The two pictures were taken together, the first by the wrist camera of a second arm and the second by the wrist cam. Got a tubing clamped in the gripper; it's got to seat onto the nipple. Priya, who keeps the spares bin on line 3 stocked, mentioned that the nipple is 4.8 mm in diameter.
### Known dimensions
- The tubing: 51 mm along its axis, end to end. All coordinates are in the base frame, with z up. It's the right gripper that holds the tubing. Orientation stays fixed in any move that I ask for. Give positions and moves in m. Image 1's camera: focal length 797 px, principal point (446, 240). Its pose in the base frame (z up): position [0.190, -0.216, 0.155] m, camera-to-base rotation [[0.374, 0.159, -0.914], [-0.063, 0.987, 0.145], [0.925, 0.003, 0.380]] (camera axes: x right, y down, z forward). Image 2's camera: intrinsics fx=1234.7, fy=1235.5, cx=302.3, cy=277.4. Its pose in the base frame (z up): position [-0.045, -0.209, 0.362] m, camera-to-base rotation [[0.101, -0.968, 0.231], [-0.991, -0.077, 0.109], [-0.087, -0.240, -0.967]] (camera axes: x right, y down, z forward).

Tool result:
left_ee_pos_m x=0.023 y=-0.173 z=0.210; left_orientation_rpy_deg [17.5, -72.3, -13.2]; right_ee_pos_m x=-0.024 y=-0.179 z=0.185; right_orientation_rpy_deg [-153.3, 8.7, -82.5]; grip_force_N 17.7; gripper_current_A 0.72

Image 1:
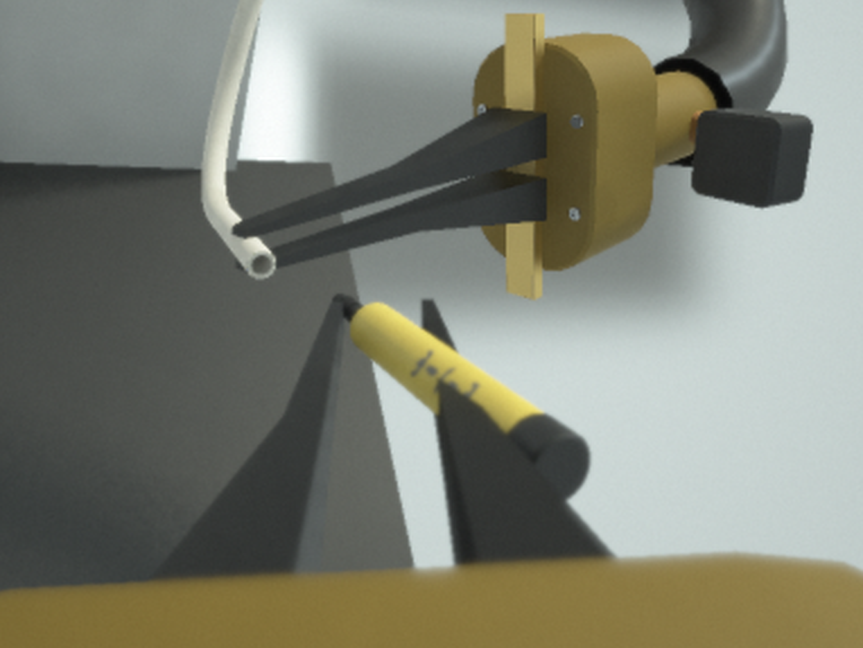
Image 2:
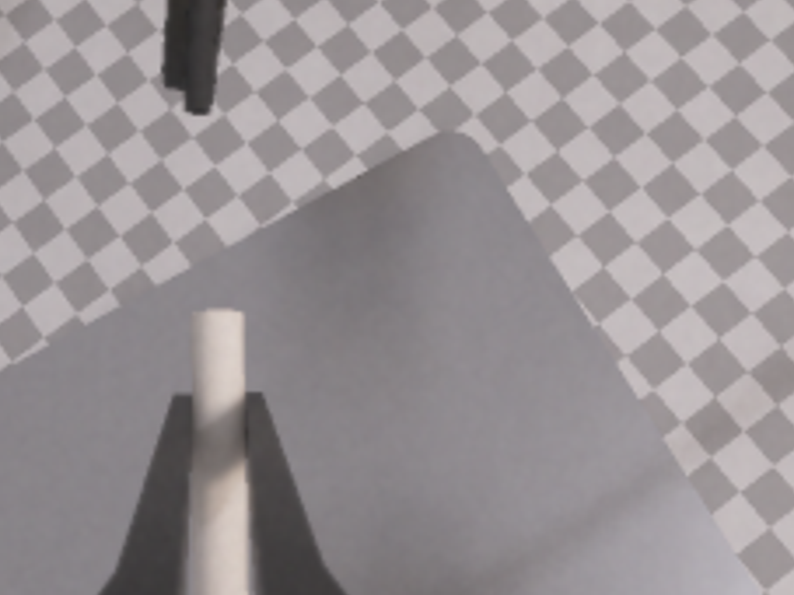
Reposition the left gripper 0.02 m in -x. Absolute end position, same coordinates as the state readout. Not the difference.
x=0.003 y=-0.173 z=0.210
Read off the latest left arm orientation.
[17.5, -72.3, -13.2]
